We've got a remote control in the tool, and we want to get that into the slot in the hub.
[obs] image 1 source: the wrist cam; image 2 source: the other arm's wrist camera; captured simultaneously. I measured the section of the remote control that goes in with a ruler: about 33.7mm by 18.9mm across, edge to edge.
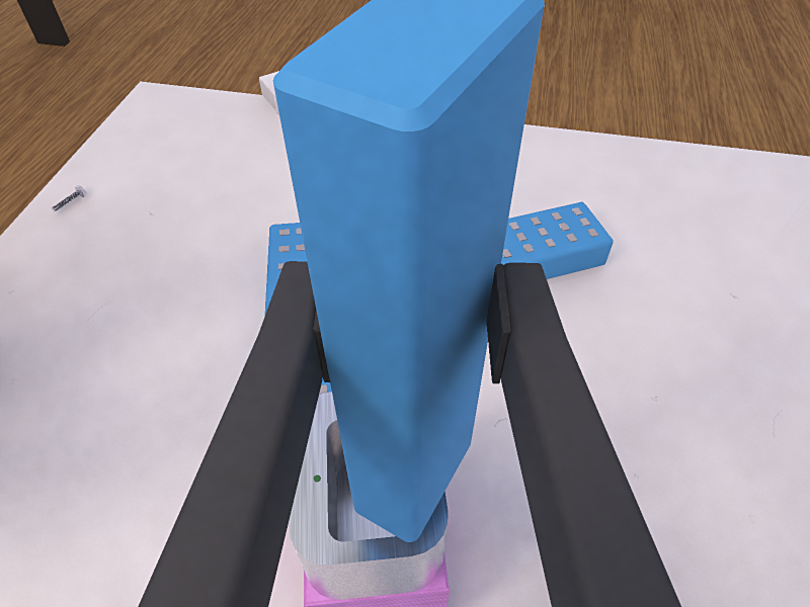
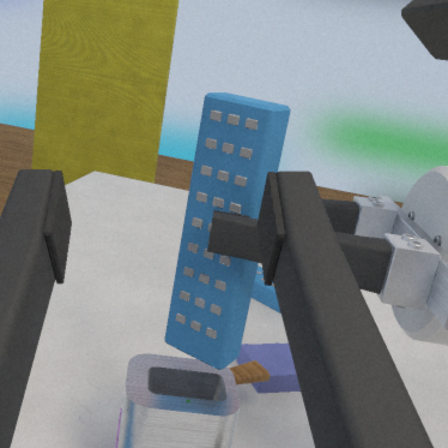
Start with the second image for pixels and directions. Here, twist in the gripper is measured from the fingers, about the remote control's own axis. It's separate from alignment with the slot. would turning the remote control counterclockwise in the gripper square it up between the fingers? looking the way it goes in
yes
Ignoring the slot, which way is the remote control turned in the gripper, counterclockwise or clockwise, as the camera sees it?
It's turned clockwise in the gripper.
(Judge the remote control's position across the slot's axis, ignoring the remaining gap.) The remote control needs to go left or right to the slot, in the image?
Left
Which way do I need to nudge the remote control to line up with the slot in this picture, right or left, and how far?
Left, 3.9 mm
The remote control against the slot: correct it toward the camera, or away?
toward the camera
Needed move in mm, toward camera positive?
13.9 mm
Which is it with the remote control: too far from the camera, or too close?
Too far from the camera, 13.9 mm.
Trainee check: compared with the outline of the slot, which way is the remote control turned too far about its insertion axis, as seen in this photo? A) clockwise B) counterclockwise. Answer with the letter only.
A
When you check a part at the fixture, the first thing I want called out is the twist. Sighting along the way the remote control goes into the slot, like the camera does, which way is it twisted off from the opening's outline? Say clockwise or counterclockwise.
clockwise
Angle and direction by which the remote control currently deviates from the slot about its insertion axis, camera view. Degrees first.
36° clockwise
